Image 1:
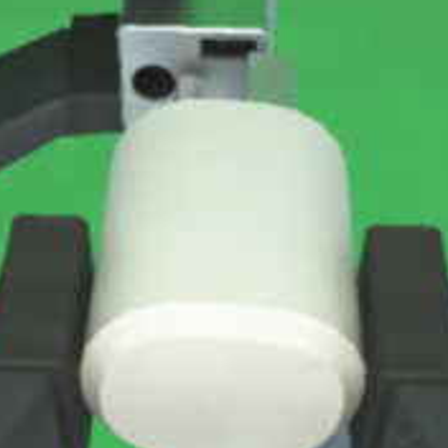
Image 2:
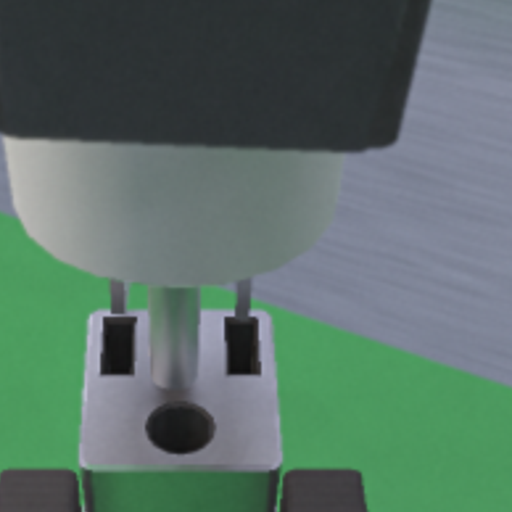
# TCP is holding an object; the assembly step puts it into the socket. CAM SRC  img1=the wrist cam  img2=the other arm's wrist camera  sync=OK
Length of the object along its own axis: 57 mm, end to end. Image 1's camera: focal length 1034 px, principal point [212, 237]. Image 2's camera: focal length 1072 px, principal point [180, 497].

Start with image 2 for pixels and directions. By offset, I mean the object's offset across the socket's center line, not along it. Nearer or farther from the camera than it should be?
farther

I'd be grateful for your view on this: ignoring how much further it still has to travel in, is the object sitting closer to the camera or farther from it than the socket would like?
farther

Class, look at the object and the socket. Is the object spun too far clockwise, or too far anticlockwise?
clockwise

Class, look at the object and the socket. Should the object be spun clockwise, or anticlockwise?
anticlockwise

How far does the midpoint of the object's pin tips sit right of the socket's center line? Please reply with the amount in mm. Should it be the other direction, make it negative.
-0.2
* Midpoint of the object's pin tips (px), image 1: [230, 89]
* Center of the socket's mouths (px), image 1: [192, 84]
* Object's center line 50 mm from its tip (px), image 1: [222, 356]
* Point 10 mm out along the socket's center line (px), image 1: [189, 126]
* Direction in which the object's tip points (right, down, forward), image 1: [0.03, -0.71, 0.70]
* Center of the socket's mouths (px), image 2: [180, 382]
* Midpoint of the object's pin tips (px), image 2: [178, 333]
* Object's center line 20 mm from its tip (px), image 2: [178, 167]
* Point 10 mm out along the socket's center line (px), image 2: [180, 308]
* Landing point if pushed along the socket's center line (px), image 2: [178, 342]
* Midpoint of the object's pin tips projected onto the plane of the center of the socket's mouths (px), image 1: [230, 84]

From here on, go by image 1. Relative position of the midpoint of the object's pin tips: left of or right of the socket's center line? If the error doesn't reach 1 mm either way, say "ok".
Right
